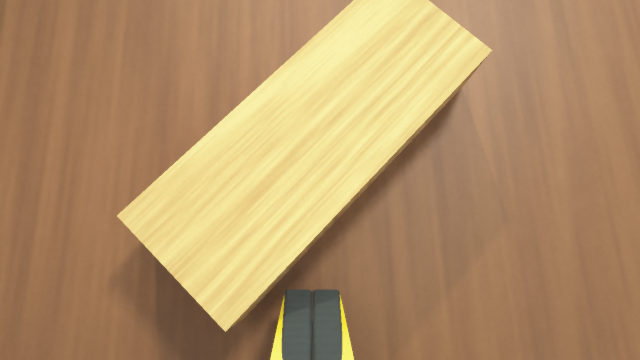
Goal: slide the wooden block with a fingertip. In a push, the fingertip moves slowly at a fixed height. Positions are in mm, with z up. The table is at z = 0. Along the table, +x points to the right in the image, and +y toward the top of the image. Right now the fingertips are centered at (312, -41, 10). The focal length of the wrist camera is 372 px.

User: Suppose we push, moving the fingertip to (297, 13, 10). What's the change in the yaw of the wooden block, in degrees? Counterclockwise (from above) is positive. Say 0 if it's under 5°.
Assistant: -34

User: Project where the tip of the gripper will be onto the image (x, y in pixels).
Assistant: (271, 140)

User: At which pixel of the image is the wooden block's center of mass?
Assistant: (316, 141)

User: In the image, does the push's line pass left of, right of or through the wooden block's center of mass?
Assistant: Left of it

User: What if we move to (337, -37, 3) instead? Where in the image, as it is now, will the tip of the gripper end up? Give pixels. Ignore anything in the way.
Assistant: (385, 284)

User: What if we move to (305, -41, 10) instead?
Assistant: (289, 299)

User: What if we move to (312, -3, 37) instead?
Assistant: (312, 162)

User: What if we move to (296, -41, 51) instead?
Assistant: (239, 314)
